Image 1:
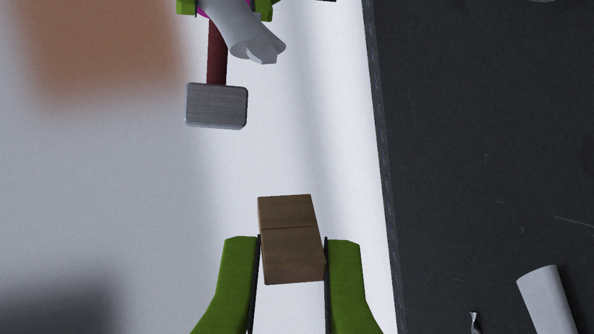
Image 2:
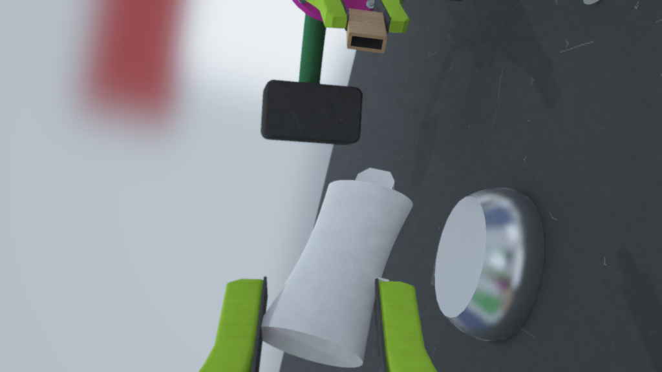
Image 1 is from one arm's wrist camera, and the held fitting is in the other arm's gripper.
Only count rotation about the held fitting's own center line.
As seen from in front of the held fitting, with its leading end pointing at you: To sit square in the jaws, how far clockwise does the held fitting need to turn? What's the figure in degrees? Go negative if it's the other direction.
0
